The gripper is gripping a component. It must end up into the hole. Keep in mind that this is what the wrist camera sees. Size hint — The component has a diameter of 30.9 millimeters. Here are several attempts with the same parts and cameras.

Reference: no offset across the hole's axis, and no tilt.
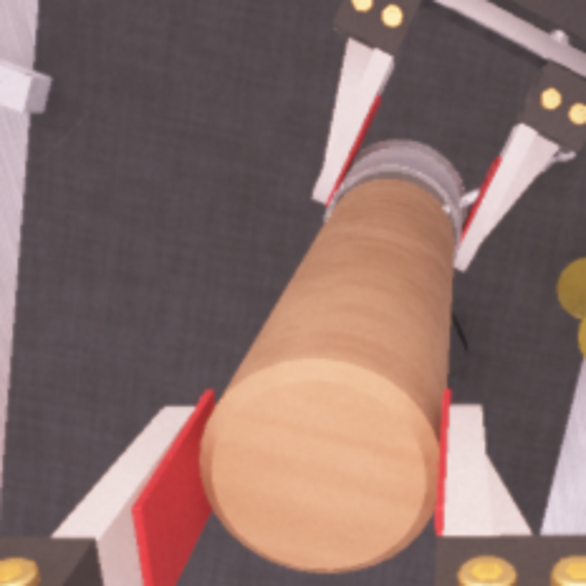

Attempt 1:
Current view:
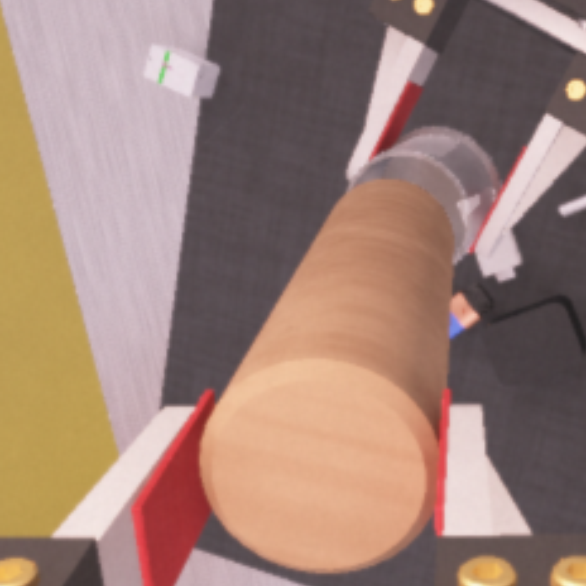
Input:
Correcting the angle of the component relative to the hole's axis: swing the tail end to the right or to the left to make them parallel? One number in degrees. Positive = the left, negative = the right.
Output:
14

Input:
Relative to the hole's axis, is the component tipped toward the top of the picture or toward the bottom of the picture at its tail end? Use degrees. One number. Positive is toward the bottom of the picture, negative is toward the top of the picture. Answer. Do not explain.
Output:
0

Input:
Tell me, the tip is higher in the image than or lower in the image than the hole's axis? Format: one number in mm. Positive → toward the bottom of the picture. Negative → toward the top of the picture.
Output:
2.6
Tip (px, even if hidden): x=390, y=241
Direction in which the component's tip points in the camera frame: [-0.01, -0.37, 0.93]

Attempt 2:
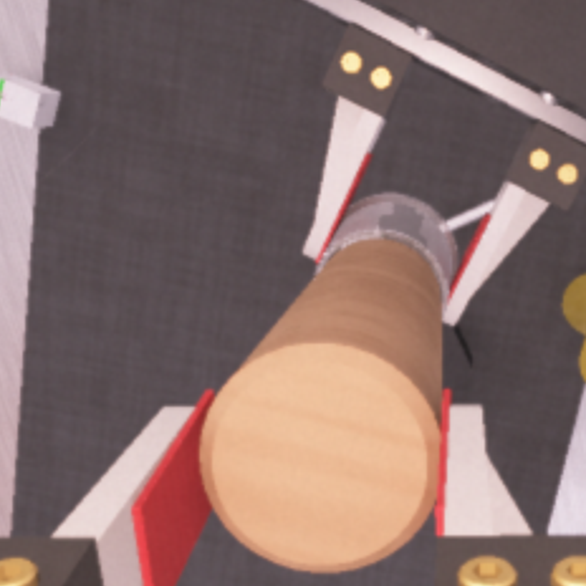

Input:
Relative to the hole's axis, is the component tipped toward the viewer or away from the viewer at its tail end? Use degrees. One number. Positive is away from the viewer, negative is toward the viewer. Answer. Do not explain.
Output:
-10

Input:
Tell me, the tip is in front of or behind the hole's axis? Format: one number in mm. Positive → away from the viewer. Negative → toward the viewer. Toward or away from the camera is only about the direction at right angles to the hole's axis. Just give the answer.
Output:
0.0
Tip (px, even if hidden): x=378, y=300
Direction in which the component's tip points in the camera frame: [-0.04, -0.24, 0.97]

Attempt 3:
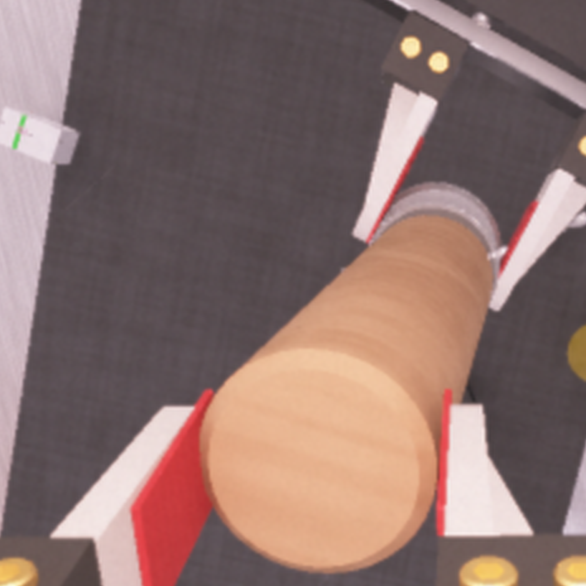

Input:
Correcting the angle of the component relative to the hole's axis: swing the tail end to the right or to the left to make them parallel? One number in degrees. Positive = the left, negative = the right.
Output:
-5

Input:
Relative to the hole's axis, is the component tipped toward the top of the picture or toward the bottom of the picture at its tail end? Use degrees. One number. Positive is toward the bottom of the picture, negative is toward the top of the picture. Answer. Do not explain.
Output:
0

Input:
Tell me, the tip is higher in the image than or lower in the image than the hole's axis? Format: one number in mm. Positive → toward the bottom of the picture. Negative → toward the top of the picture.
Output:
0.1
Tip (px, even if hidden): x=430, y=277
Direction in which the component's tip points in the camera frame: [0.08, -0.29, 0.95]
